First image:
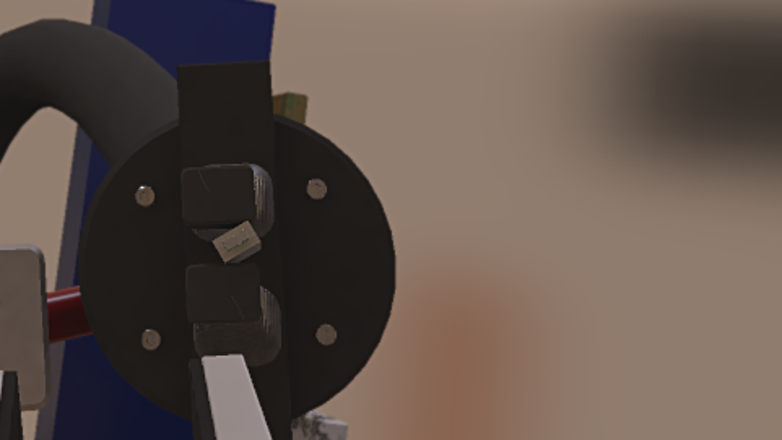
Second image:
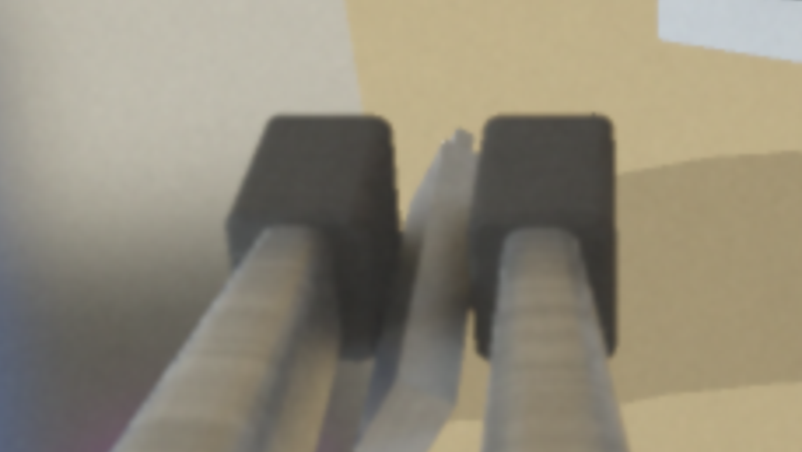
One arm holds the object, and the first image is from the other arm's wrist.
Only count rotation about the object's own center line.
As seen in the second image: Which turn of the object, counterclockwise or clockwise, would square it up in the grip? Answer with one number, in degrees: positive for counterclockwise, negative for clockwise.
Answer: +28.0
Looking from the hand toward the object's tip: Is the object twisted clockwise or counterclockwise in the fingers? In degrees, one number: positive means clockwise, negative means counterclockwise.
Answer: +28.0
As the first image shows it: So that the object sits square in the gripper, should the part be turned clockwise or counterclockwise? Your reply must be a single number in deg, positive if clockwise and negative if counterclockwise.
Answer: +28.0
